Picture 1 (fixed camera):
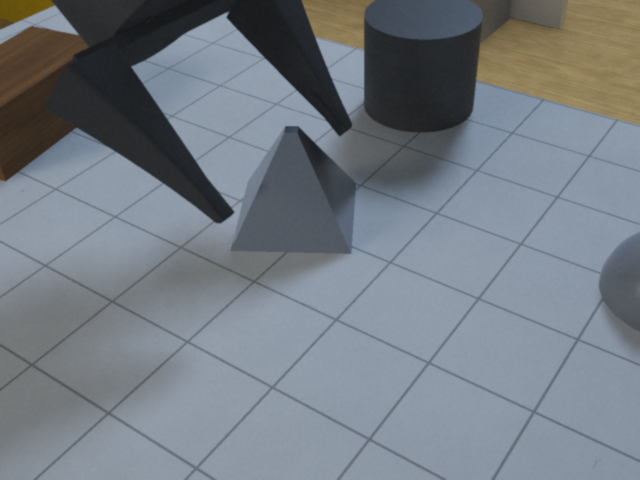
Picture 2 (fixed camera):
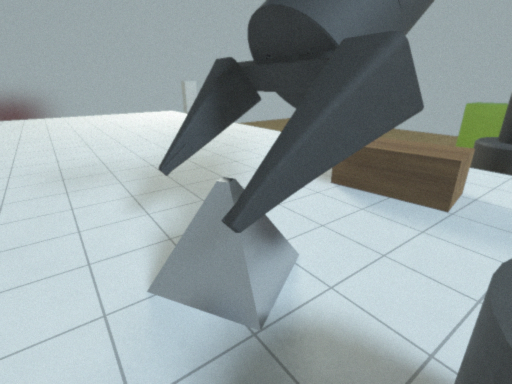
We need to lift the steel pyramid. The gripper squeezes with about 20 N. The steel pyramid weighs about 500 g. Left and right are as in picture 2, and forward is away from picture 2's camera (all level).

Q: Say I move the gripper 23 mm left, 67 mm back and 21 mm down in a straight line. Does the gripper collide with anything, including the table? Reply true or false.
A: false
